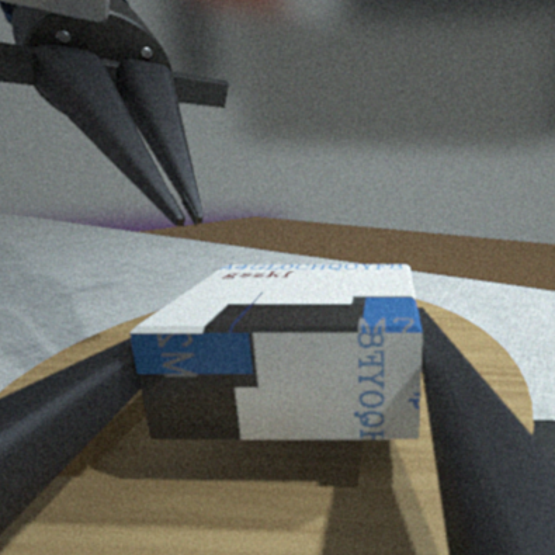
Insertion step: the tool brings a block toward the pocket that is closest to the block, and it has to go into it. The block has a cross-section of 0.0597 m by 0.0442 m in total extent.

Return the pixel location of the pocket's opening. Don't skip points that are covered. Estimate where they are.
[249, 405]
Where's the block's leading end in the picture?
[306, 382]
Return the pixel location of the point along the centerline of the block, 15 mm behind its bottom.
[303, 334]
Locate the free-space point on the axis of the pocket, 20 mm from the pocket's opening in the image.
[245, 340]
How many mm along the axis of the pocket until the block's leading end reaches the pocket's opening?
8 mm
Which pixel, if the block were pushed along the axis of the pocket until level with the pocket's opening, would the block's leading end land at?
[307, 406]
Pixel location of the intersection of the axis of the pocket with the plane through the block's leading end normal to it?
[247, 381]
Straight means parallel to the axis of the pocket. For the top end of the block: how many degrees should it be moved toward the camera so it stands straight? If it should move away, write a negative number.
-2.2°
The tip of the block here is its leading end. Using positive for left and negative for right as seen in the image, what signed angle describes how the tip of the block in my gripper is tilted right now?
-2.1°
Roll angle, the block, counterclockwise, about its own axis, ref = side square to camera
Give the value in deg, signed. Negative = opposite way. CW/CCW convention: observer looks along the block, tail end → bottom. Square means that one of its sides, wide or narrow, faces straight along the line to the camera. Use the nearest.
-14.4
